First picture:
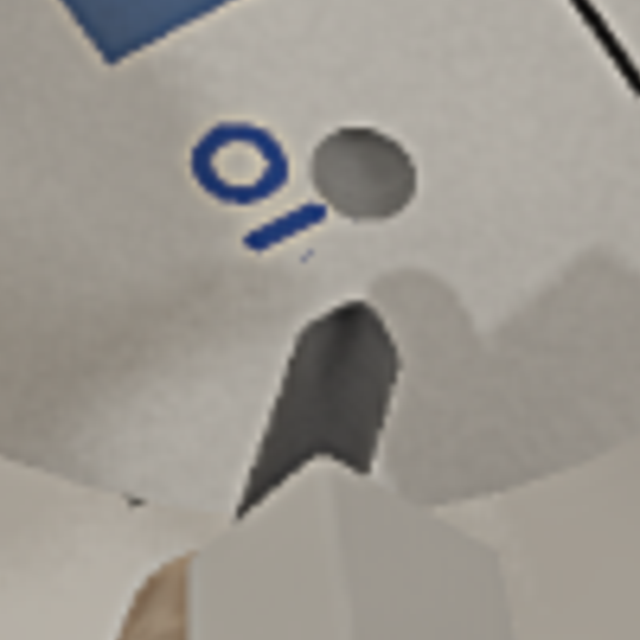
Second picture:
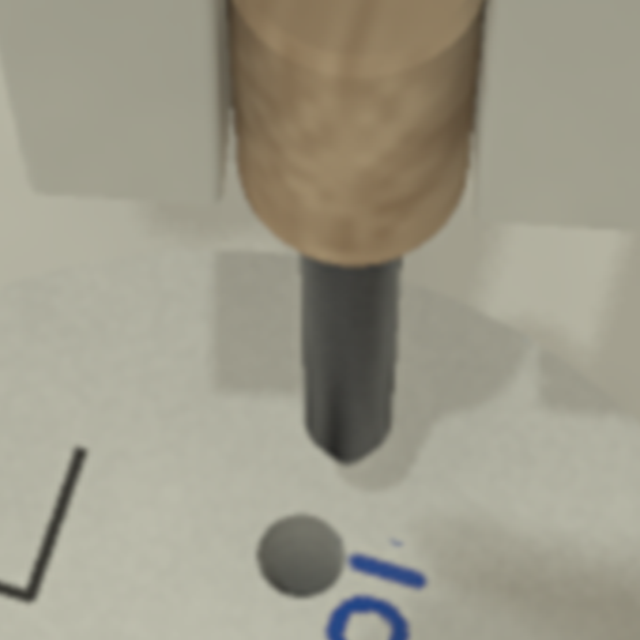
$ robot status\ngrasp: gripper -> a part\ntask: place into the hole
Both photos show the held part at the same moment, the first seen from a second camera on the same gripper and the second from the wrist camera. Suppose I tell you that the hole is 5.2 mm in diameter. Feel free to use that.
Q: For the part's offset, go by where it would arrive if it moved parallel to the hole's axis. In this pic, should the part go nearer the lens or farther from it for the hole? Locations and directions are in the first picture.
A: Nearer
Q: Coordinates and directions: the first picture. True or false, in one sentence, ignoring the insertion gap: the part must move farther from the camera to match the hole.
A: False, it must not move farther from the camera.
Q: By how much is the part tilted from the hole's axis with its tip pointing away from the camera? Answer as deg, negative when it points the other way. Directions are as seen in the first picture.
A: 0.0
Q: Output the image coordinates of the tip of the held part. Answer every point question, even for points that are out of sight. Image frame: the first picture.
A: [358, 321]
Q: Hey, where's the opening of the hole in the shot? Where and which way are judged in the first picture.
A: [363, 174]
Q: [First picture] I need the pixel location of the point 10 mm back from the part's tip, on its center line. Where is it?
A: [316, 453]
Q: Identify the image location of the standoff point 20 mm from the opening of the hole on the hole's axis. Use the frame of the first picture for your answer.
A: [276, 426]
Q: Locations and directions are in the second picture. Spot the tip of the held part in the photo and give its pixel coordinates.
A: [347, 446]
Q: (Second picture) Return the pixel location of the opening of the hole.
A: [301, 556]
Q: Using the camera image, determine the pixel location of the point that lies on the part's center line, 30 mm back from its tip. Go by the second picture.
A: [355, 37]
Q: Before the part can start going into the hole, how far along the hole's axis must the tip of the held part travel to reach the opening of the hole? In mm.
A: 6.1 mm
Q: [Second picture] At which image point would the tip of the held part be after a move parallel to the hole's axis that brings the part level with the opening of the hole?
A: [346, 504]
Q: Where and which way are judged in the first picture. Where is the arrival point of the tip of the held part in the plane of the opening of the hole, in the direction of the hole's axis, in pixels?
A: [381, 249]
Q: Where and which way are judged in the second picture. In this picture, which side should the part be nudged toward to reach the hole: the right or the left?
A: It should be nudged toward the left.
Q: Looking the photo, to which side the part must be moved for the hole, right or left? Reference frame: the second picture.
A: Left
